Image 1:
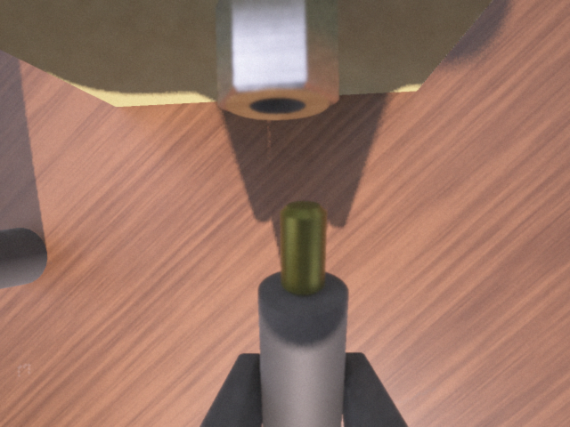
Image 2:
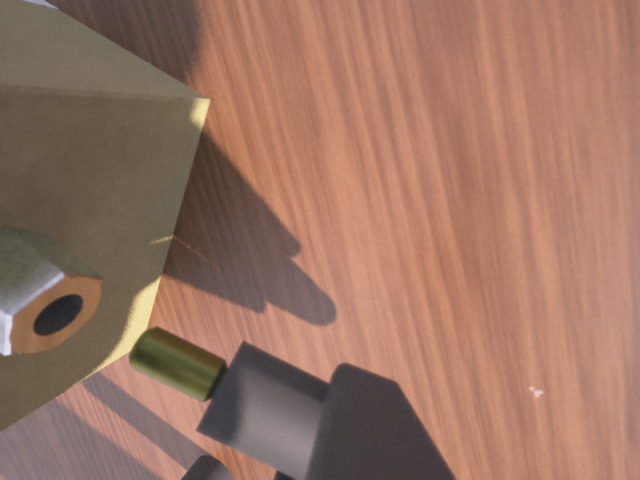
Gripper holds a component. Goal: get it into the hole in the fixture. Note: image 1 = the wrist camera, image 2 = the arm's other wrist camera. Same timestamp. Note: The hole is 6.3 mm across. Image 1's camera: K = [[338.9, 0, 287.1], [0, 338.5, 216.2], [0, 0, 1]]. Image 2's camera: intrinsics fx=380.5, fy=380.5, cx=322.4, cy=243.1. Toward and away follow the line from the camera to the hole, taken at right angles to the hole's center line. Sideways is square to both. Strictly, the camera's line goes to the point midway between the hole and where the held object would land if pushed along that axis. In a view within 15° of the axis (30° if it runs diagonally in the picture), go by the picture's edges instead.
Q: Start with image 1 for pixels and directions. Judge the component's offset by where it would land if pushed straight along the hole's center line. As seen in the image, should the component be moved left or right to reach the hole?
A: Left
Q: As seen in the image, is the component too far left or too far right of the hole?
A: Too far right
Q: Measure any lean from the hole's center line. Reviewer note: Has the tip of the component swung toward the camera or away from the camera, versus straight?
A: The tip has swung 16.5° toward the camera.
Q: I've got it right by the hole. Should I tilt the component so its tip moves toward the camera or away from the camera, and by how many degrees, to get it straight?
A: Tip away from the camera, 16.5°
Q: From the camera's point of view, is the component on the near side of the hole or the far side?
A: The far side.
